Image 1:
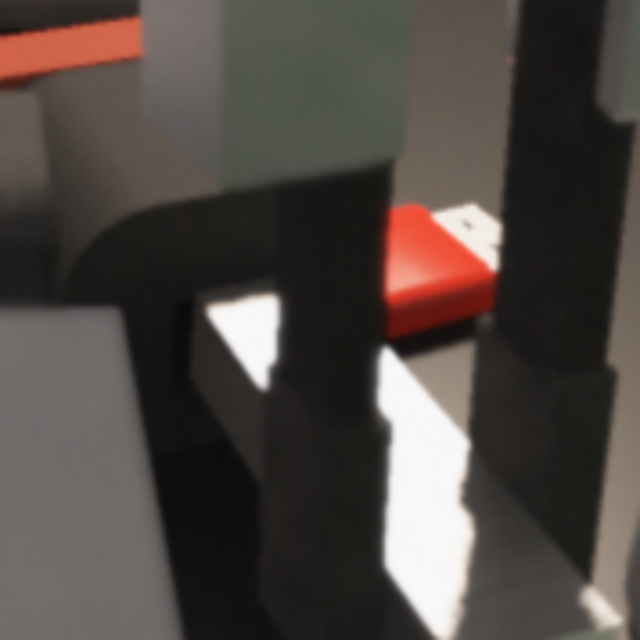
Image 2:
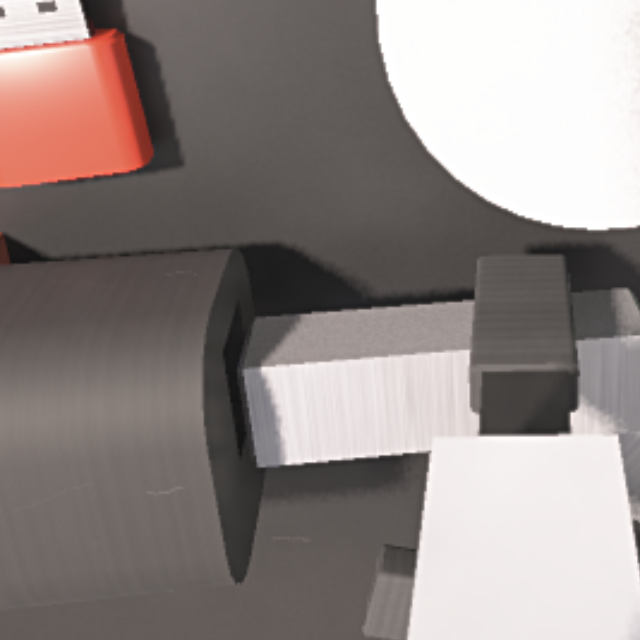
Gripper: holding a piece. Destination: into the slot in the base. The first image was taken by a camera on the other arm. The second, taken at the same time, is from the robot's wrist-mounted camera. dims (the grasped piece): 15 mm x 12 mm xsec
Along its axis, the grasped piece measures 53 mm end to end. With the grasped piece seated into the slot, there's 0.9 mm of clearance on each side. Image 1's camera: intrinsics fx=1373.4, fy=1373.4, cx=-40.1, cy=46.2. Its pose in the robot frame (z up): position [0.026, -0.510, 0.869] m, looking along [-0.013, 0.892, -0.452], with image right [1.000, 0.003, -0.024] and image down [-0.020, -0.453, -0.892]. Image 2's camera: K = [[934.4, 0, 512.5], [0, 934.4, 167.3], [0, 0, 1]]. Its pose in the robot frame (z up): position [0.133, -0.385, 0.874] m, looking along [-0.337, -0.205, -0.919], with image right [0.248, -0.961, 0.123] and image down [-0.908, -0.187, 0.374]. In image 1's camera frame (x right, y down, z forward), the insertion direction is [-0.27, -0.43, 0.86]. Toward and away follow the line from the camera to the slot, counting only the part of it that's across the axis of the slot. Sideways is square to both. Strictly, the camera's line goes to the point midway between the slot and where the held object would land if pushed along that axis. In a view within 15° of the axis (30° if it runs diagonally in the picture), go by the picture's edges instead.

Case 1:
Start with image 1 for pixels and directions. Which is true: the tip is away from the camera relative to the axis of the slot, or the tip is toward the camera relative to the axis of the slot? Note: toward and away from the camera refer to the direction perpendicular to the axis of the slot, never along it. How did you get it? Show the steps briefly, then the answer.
Image 1: tip at (249, 318), slot at (238, 336)
Image 2: tip at (249, 391), slot at (239, 377)
Let g be the gap along the axis, d the offset away from image 1's camera, and s the offset to the right in image 1
s ≈ 2.3 mm
In image 1 it looks -0.9 mm out along the axis: 0.72 g + 0.69 d - 0.01 s = -0.9
In image 2 it looks 2.0 mm across the axis (down is positive): -0.91 d - 0.41 s = 2.0
Solving: g = 1.9 mm, d = -3.2 mm
Answer: Toward
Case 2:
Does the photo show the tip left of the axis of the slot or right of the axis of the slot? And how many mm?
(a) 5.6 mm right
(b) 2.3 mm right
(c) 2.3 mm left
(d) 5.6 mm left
b
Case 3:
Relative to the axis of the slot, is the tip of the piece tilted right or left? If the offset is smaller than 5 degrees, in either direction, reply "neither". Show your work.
Tip at (249, 318)
30 mm back along its center line: (388, 504)
If it were straight, that would be at (388, 504)
The difference has a component of 0.0 px left
At about 10.33 px/mm, that's 0.0 / 10.33 = 0.0 mm
Its tail end leans asin(0.0 / 30) = 0° that way
Answer: neither
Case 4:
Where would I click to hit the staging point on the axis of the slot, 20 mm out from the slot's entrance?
(321, 451)
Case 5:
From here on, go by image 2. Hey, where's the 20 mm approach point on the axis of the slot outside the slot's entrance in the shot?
(388, 364)
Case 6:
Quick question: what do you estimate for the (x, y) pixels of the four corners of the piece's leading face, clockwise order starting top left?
(248, 328), (260, 409), (250, 457), (236, 371)
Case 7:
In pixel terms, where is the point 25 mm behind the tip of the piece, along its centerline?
(439, 375)
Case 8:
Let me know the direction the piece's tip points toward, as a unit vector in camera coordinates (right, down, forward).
[-0.99, 0.06, -0.11]
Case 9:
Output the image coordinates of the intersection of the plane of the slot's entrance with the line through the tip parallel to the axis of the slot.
(234, 393)
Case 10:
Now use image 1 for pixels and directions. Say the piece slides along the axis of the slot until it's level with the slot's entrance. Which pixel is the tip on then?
(242, 308)
